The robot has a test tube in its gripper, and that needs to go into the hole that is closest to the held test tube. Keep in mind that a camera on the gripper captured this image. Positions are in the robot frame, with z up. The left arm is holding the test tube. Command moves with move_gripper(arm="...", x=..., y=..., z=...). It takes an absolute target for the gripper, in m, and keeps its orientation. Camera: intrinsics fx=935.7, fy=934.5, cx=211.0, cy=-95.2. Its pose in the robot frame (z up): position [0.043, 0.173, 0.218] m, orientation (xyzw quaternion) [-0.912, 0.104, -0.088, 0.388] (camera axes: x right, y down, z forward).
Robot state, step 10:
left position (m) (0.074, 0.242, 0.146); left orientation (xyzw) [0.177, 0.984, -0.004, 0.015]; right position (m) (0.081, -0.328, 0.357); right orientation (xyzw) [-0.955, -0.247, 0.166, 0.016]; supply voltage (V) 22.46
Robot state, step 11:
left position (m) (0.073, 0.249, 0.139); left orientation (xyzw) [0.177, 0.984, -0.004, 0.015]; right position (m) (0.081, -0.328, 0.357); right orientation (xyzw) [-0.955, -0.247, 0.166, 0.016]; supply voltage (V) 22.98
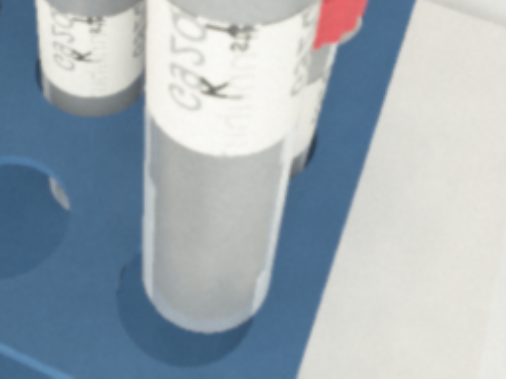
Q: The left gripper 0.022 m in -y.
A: move_gripper(arm="left", x=0.073, y=0.227, z=0.139)
